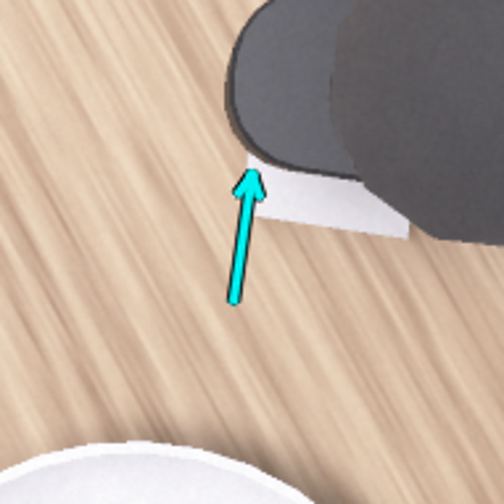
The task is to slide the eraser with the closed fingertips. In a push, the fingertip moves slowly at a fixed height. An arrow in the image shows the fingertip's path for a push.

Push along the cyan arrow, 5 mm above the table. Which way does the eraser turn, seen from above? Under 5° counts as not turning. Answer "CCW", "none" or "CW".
CW
